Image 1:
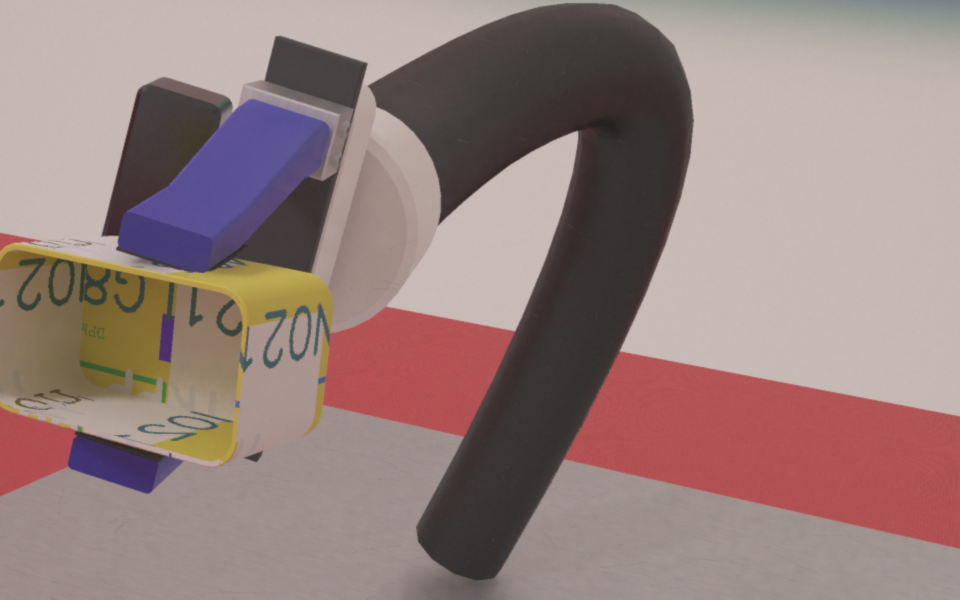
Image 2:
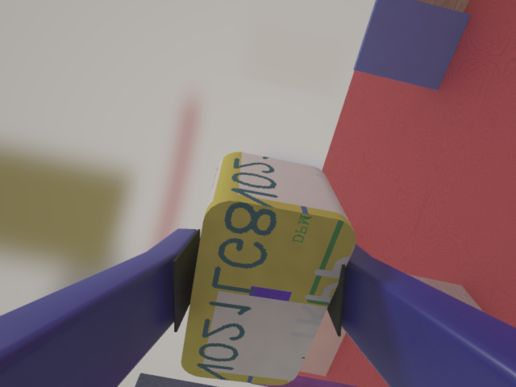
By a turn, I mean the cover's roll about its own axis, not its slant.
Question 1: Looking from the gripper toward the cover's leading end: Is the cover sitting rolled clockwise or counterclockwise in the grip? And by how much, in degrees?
11° clockwise

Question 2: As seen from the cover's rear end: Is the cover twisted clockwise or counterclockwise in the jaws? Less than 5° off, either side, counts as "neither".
clockwise

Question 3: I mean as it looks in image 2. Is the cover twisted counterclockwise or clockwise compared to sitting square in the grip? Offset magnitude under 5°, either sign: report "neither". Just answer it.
clockwise
